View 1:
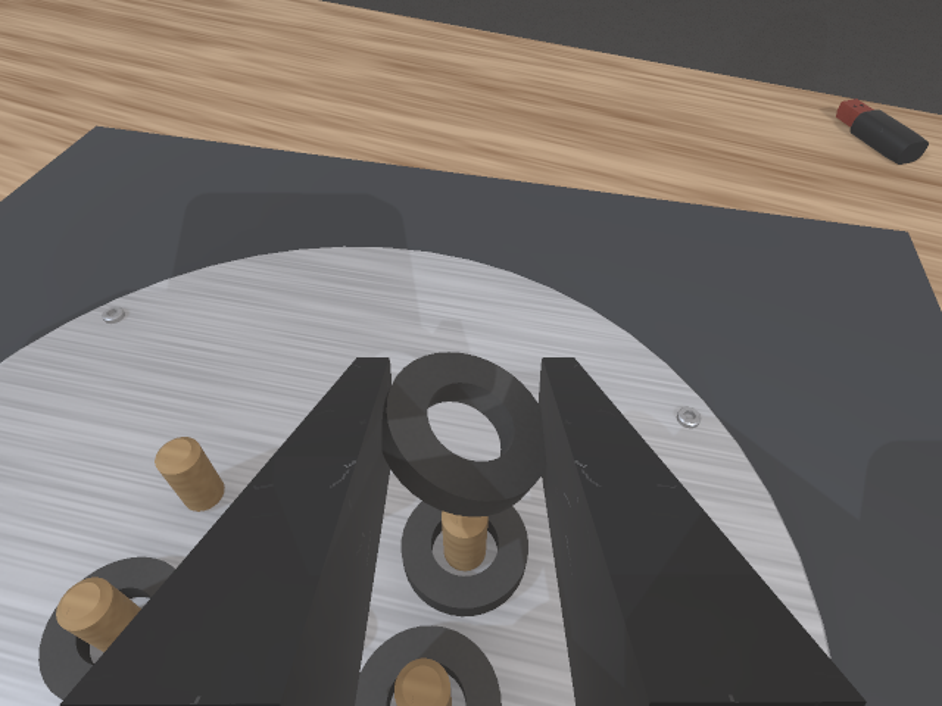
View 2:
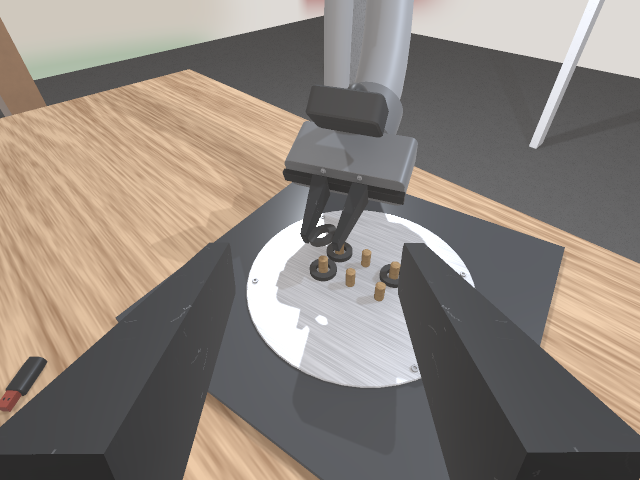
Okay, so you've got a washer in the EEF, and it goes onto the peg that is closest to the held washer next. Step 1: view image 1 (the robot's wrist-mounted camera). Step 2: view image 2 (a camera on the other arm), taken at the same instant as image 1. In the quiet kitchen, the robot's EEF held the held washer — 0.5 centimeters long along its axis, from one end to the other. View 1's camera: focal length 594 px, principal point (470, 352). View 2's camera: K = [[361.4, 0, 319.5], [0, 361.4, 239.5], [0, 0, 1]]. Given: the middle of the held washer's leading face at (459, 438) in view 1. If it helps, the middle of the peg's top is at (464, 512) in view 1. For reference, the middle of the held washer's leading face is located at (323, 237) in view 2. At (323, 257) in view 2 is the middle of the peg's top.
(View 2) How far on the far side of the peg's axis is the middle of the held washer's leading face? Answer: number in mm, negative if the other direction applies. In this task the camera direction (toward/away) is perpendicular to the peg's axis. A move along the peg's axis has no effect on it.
-0.3
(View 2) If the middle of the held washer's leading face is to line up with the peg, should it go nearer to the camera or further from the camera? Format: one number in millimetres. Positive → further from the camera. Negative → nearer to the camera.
0.3
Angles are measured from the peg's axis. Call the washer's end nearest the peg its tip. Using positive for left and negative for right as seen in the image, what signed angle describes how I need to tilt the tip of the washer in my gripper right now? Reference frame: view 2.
19.3°
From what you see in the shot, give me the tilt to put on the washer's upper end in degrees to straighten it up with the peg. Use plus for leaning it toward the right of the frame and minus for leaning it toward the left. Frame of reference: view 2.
19.3°
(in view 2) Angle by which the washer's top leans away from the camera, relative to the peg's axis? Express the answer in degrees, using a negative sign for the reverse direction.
7.0
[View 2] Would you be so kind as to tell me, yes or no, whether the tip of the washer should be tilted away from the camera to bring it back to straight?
Yes
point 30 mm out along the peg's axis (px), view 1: (464, 419)
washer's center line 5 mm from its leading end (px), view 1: (471, 420)
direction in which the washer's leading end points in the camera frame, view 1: [-0.36, 0.62, 0.70]
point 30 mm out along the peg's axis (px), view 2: (322, 232)
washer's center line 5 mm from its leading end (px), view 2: (321, 233)
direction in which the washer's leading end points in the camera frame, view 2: [0.34, 0.77, 0.54]
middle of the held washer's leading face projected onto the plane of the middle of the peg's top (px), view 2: (323, 257)
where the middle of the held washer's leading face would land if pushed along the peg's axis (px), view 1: (460, 512)
